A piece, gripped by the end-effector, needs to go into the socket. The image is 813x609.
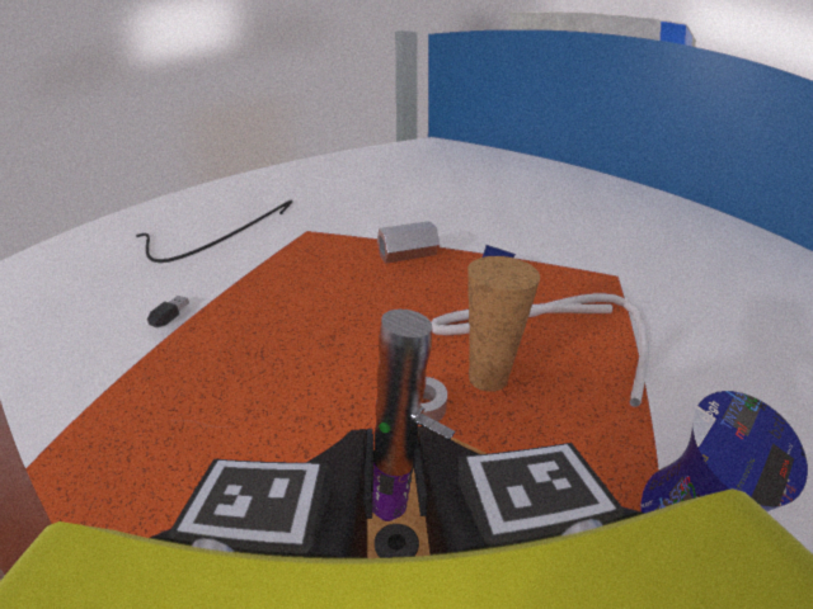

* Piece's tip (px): (387, 513)
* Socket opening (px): (396, 541)
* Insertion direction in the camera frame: [0.01, 0.85, 0.53]
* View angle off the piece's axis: 28°
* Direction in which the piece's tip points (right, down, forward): [-0.08, 0.85, 0.53]
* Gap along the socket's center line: 21 mm
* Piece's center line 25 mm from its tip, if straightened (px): (382, 458)
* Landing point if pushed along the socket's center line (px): (390, 544)

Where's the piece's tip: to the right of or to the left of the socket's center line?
Left

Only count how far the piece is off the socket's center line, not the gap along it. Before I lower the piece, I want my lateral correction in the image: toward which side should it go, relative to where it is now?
The right.

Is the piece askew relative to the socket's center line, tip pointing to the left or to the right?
Left

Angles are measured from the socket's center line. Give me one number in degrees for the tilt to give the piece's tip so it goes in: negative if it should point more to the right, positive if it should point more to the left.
-5°
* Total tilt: 5°
